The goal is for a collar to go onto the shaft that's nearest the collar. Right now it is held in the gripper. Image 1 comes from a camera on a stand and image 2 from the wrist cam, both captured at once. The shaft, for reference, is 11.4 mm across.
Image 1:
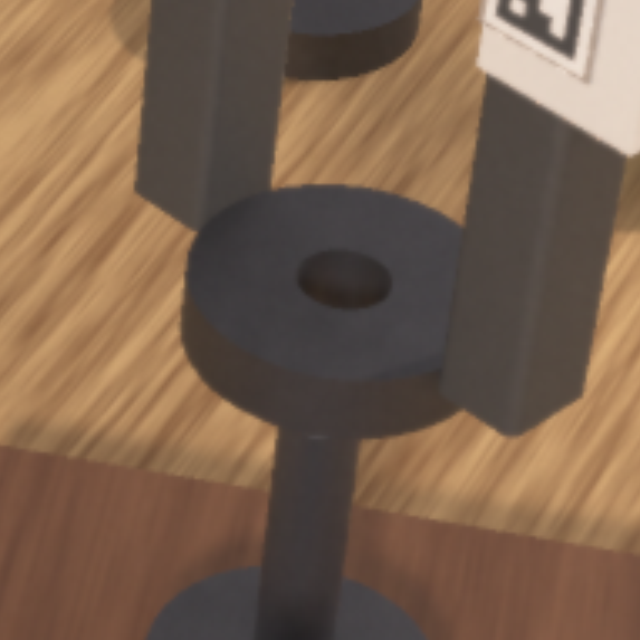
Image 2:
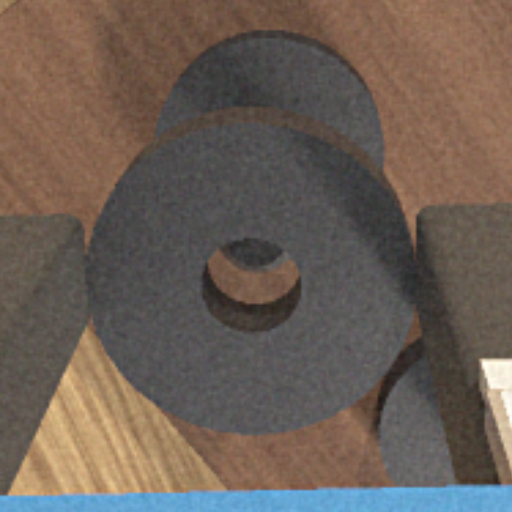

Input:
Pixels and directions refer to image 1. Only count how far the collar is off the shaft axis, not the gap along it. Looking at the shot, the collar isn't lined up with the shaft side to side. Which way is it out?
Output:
Right
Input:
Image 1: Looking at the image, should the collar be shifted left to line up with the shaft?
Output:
Yes
